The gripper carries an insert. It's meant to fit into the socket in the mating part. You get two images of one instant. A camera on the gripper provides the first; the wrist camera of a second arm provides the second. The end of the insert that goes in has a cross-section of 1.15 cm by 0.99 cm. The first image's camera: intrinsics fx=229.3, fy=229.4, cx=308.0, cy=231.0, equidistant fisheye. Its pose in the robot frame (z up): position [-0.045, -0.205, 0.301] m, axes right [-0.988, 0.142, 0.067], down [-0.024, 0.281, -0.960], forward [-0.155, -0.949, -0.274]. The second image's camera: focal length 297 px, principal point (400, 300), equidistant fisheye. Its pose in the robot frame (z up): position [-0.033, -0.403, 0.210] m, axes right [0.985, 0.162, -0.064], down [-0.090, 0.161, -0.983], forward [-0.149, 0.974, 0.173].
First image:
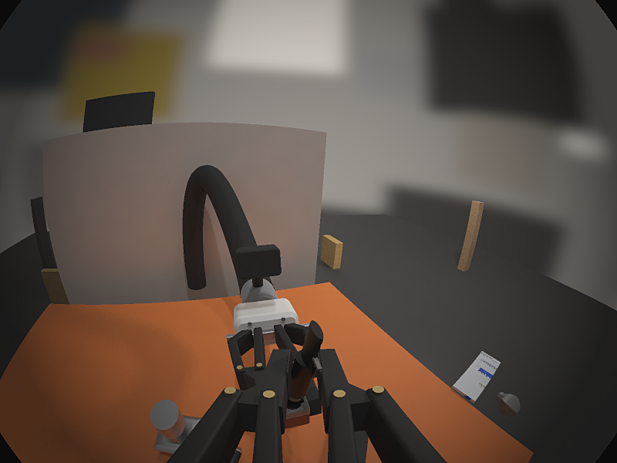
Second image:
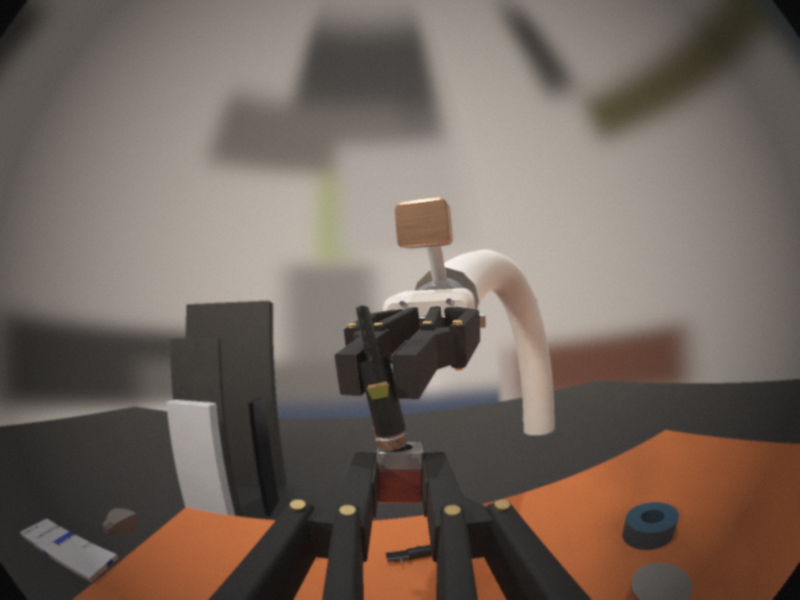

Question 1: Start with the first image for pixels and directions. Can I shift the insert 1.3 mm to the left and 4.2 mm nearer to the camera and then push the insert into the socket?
Not yet. Swing the insert's rear end 13 deg to the left and 2 deg nearer to the camera, pivoting on its tip. Then make that move, and push it straight in.
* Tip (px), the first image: (294, 395)
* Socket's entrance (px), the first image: (292, 402)
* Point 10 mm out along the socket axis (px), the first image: (291, 394)
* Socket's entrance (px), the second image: (400, 446)
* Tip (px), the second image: (394, 446)
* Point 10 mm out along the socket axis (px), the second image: (400, 424)
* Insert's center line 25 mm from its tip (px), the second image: (380, 387)
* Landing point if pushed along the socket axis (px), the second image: (394, 449)
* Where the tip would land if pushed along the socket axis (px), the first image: (294, 397)
